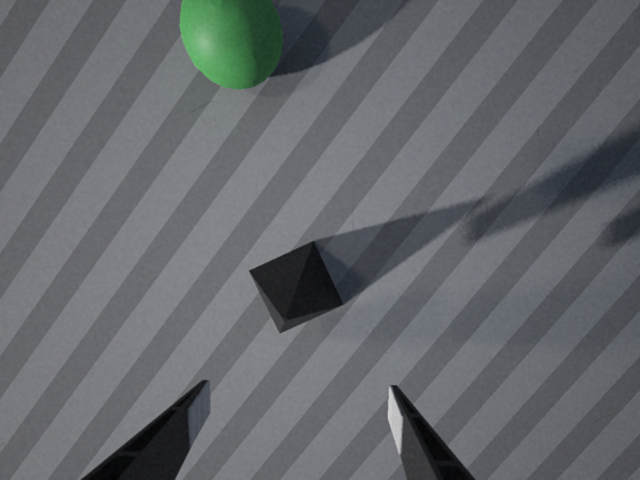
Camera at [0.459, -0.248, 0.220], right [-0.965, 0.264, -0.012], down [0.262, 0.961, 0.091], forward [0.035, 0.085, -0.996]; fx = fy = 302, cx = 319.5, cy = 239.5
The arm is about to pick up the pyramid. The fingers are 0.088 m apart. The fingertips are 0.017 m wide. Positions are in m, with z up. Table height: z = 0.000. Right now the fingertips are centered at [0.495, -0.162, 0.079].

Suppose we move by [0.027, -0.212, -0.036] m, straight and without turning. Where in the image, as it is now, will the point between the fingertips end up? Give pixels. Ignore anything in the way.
[155, 21]

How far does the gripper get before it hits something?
About 0.191 m
